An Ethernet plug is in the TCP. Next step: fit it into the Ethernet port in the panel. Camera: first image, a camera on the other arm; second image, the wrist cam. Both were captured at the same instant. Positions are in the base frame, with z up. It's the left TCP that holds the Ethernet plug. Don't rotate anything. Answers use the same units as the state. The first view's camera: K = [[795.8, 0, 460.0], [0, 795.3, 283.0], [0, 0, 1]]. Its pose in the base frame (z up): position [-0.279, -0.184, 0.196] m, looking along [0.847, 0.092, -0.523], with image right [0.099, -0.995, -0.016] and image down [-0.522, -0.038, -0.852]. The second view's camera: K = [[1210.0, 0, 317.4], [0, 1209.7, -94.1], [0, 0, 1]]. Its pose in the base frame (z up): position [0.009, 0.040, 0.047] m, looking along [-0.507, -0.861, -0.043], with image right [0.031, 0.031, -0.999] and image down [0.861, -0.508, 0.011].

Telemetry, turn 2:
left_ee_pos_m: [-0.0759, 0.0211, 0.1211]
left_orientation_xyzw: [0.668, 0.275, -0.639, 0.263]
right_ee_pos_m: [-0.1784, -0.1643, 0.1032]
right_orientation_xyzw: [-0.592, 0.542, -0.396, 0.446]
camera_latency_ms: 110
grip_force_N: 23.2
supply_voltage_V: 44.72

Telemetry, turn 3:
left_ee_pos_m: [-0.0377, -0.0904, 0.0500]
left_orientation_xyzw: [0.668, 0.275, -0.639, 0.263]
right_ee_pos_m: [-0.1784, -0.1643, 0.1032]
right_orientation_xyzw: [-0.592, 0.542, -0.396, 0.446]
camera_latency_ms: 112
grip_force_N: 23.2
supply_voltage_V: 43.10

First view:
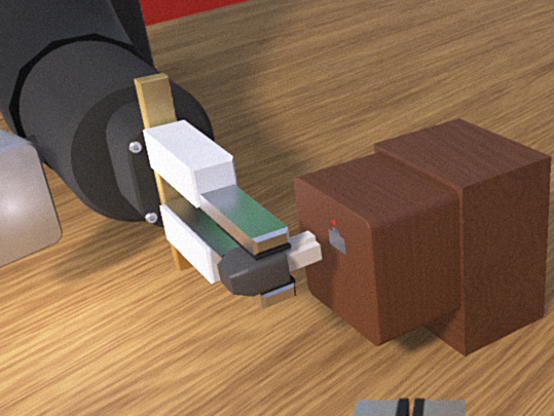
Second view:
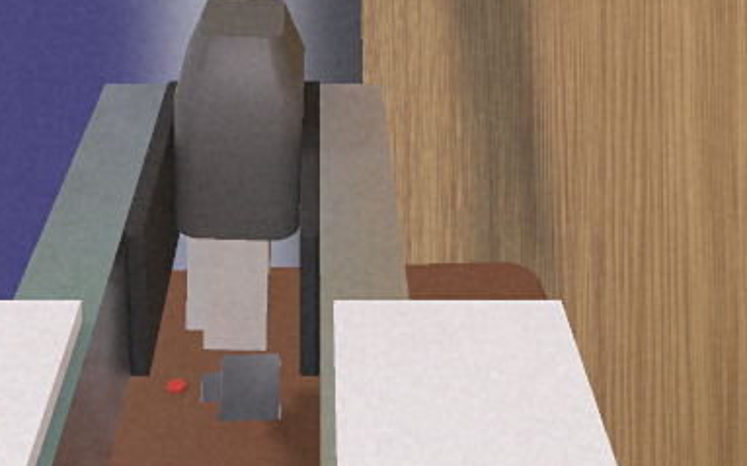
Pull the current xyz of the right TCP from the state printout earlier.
[-0.1784, -0.1643, 0.1032]
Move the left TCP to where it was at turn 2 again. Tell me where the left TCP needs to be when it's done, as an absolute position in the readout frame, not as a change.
[-0.0759, 0.0211, 0.1211]
